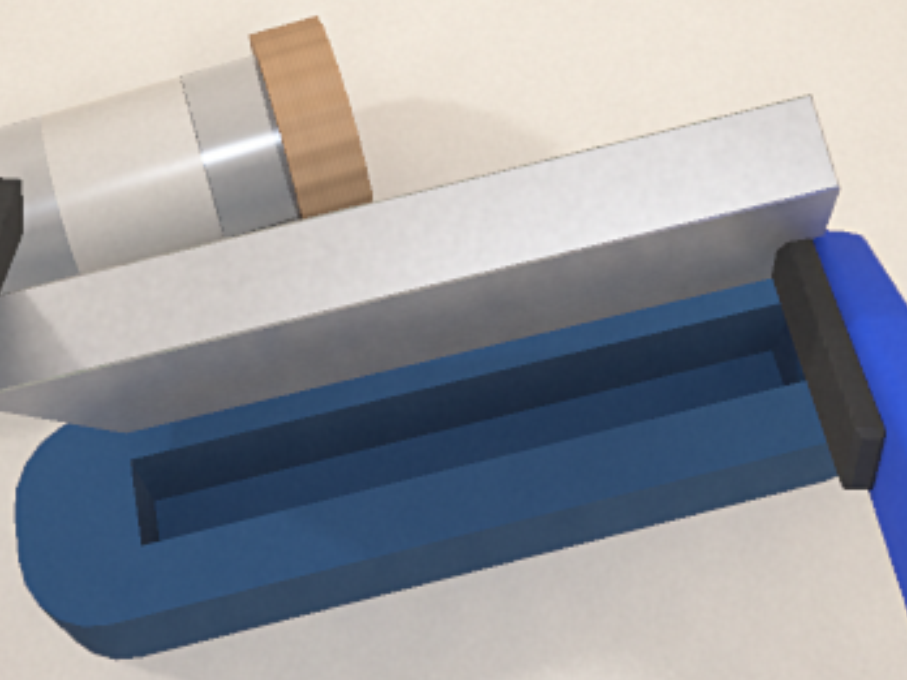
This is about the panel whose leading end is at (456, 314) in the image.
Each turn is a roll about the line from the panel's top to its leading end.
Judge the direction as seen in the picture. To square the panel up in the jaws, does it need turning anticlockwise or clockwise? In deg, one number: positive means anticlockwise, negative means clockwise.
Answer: -15

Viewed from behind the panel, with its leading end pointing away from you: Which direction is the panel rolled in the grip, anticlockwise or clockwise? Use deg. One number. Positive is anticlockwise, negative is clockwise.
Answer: 15

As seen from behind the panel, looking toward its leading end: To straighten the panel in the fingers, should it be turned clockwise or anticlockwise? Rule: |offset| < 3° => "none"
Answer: Clockwise

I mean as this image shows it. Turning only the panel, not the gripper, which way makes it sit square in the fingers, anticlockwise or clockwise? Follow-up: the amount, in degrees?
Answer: 15° clockwise
